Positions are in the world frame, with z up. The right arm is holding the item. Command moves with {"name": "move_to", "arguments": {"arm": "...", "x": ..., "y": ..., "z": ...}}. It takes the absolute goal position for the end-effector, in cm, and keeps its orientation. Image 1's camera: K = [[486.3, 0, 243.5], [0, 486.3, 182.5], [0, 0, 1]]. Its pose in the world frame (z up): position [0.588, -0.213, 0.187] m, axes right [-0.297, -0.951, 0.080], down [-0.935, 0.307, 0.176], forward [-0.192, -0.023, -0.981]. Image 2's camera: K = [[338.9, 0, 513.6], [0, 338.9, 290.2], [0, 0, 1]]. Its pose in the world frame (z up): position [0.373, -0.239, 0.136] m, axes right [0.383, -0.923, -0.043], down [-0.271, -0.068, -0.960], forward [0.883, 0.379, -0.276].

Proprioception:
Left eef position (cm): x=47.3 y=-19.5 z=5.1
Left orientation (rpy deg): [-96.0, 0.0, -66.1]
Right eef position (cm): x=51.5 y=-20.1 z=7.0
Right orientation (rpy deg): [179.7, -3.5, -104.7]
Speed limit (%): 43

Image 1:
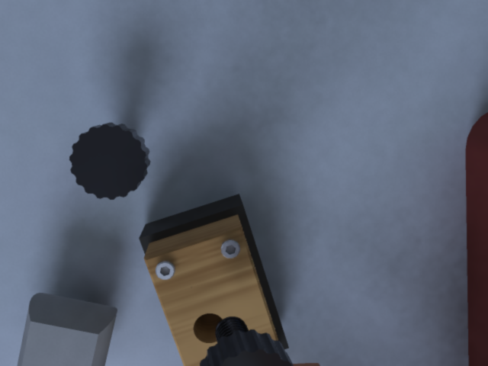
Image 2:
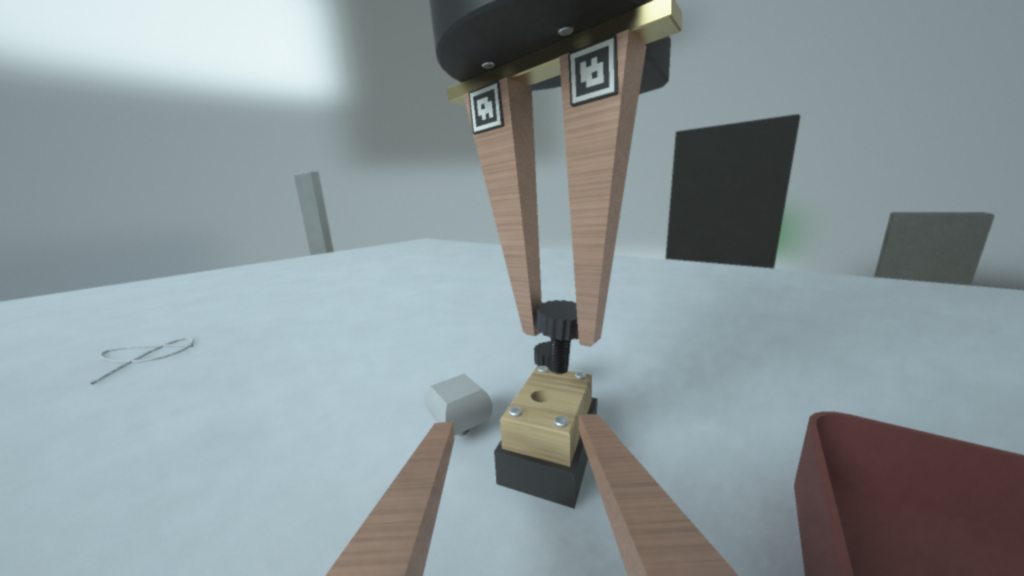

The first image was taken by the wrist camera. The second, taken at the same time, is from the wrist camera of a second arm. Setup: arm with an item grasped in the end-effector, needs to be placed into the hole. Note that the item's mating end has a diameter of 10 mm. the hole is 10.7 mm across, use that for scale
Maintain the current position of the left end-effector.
{"name": "move_to", "arguments": {"arm": "left", "x": 47.3, "y": -19.5, "z": 5.1}}

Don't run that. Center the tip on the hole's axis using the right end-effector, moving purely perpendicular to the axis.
{"name": "move_to", "arguments": {"arm": "right", "x": 51.1, "y": -19.3, "z": 7.0}}
